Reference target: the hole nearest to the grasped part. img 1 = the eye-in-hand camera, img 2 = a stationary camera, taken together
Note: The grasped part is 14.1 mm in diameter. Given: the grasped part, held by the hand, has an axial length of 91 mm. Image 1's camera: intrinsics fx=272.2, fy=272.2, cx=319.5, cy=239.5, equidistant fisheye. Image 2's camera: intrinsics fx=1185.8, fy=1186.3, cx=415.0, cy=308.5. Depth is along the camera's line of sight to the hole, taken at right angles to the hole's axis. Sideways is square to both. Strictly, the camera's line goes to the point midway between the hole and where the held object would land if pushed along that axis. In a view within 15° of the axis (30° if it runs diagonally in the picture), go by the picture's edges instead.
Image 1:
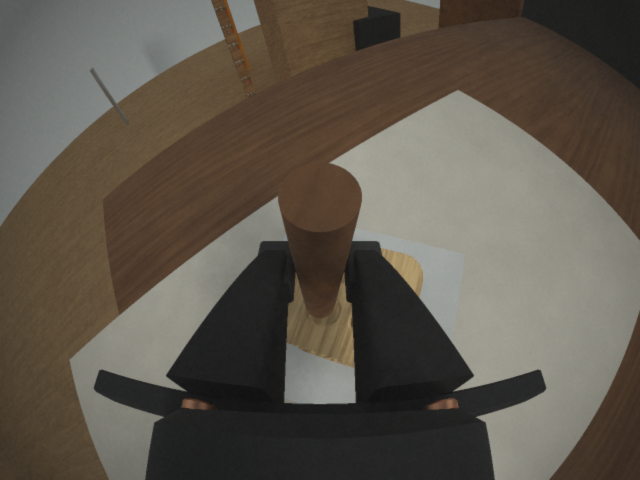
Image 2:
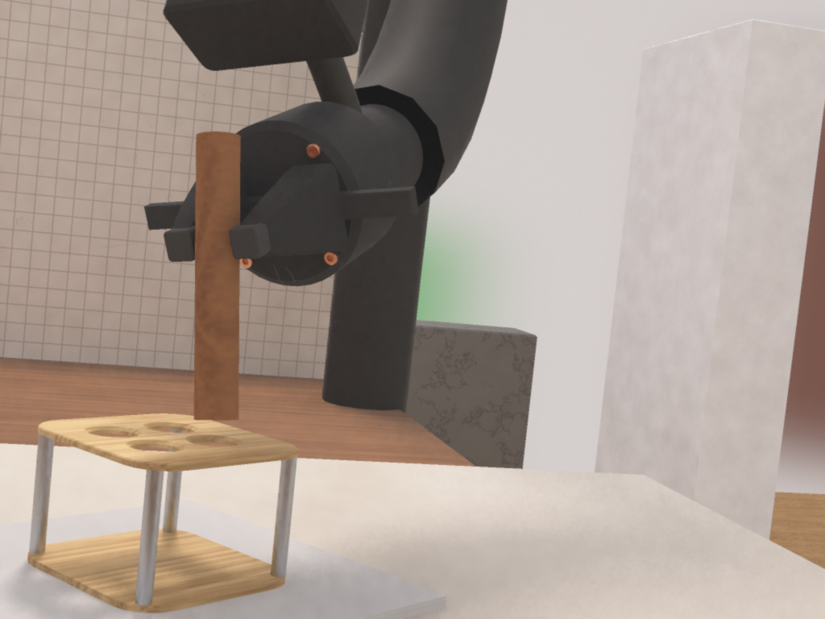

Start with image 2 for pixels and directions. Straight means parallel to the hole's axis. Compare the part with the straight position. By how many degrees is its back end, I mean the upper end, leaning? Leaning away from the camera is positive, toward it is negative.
+8°

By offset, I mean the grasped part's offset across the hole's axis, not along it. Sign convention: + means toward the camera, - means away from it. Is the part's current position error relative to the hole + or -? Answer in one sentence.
The error is +.

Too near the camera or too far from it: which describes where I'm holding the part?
Too near the camera.

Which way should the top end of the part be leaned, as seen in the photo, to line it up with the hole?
Right

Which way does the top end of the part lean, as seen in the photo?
Left

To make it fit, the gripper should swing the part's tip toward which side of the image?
Left
